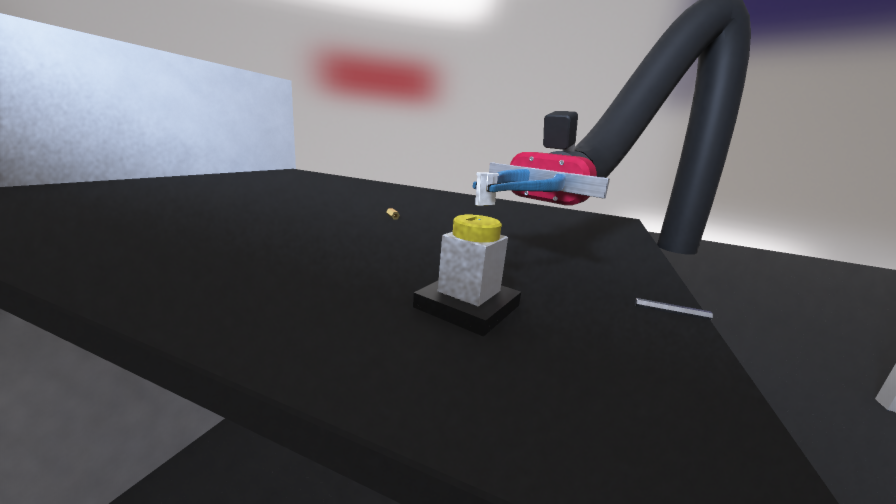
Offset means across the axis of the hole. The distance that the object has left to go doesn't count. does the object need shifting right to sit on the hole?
no
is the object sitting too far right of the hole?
yes
